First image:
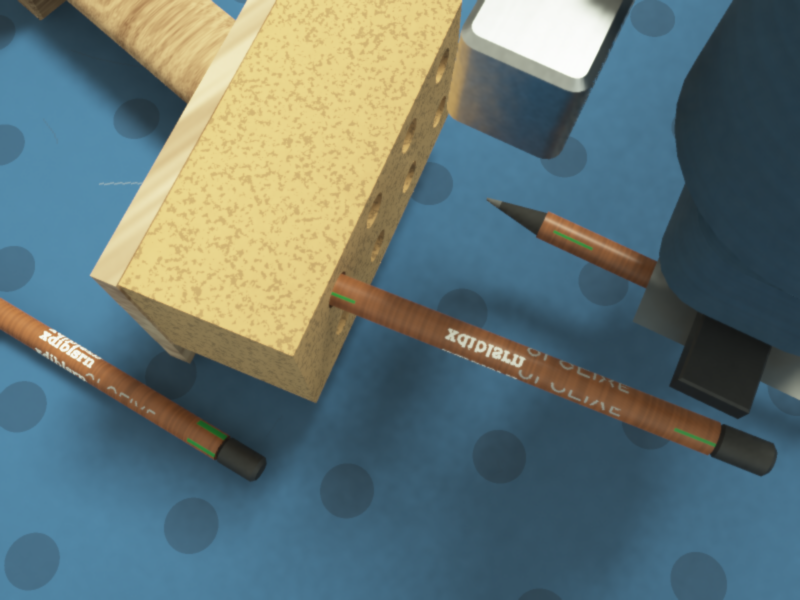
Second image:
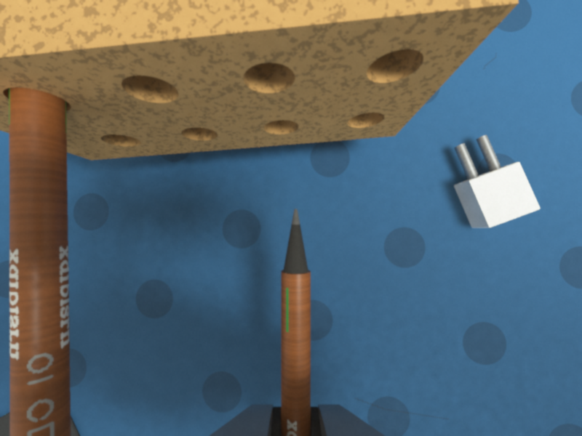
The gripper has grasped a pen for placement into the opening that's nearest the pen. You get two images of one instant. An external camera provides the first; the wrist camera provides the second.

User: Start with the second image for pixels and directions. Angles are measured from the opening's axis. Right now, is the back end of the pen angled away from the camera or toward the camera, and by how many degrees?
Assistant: Away from the camera, 3 degrees

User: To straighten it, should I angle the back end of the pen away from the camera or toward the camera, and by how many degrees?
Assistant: Toward the camera, 3 degrees

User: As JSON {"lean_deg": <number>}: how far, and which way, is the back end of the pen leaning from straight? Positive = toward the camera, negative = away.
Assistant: {"lean_deg": -3}

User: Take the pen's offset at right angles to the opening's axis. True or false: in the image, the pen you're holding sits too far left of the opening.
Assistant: False

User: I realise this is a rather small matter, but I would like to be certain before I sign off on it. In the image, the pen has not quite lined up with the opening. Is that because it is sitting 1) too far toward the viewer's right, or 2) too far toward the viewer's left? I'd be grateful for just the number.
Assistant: 1

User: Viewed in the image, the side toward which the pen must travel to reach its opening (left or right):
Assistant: Left

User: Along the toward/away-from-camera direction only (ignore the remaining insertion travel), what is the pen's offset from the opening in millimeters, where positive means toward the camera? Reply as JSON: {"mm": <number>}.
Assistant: {"mm": -1.1}

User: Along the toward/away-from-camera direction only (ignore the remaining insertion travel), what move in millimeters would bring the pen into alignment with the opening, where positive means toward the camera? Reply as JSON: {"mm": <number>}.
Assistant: {"mm": 1.1}

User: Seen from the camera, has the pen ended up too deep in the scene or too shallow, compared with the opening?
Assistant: Too deep

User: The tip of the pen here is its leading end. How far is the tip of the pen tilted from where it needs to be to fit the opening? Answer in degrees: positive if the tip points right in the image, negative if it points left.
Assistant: +3°
